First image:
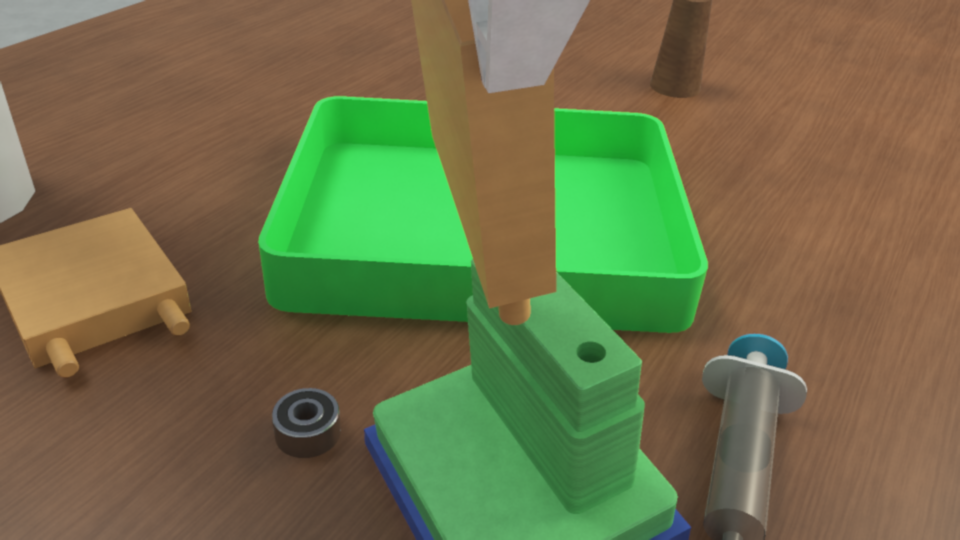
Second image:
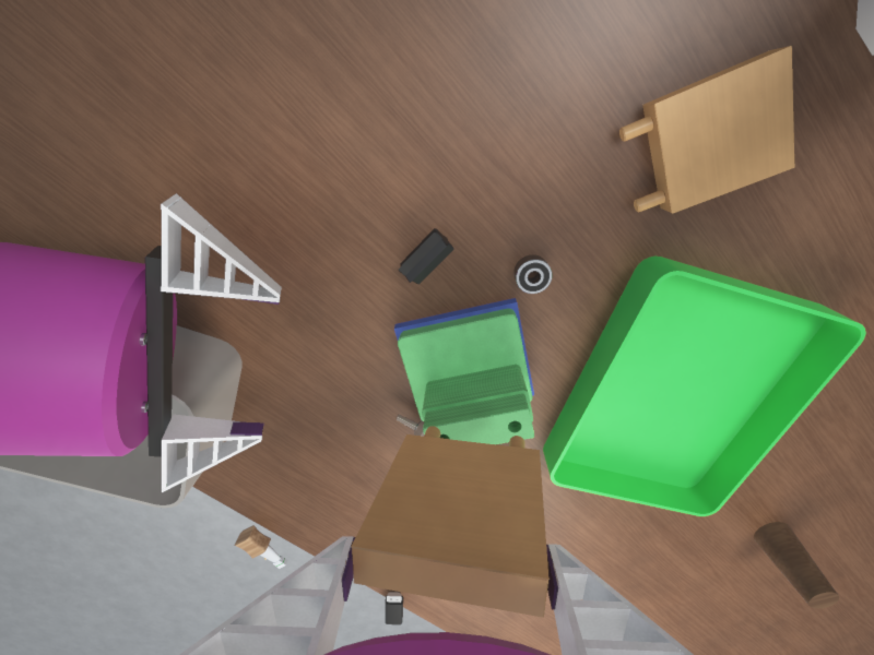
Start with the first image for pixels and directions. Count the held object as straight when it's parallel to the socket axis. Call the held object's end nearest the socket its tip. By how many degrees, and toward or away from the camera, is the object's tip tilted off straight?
9 degrees, away from the camera.

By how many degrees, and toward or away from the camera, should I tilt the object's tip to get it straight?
9 degrees, toward the camera.

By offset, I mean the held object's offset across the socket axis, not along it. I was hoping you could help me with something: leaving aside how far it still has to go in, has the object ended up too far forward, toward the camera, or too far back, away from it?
forward

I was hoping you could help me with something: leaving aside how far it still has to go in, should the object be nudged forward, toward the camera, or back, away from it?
back

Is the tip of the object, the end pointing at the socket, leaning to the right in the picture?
Yes

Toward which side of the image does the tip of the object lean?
Right

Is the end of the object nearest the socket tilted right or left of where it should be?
right

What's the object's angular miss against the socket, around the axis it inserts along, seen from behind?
14 degrees clockwise

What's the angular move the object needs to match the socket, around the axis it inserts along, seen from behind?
14 degrees counterclockwise

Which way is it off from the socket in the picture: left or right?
Left

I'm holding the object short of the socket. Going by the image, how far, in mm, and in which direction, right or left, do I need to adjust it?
14.3 mm, right
